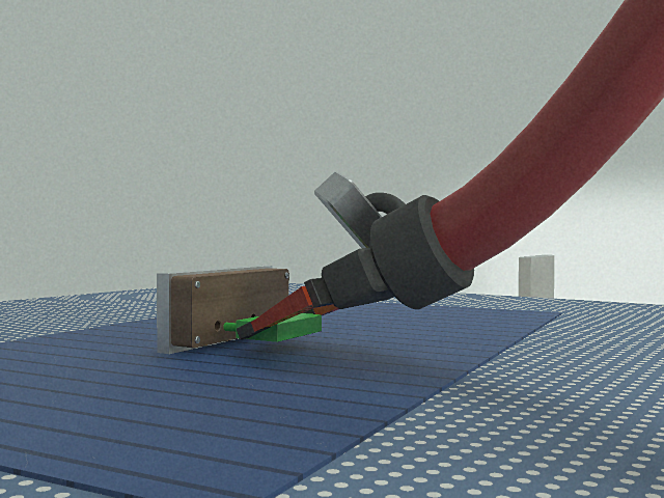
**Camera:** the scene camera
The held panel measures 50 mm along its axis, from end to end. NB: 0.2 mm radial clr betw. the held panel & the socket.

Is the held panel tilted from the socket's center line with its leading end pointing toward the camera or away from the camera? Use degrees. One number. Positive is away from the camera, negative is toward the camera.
0

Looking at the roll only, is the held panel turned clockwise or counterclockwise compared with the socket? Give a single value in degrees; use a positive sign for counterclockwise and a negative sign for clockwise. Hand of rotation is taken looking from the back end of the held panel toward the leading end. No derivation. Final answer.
0

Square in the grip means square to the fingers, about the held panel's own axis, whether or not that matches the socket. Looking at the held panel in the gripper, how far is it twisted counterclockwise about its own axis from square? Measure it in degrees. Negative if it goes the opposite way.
0

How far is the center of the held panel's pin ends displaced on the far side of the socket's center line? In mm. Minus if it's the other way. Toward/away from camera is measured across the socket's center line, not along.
0.0

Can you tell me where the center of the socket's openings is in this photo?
[236, 322]

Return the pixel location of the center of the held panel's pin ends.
[243, 323]

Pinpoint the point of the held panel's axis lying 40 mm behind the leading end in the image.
[289, 326]

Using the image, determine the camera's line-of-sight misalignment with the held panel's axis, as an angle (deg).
55 deg

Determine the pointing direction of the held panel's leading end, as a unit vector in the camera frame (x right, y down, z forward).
[-0.87, -0.02, 0.49]

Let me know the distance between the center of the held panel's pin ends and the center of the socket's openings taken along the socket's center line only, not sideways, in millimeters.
6.8 mm

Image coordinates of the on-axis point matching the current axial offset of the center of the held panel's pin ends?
[243, 323]

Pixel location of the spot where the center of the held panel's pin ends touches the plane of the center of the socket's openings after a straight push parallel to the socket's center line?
[236, 322]

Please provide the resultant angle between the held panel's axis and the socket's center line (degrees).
0 deg
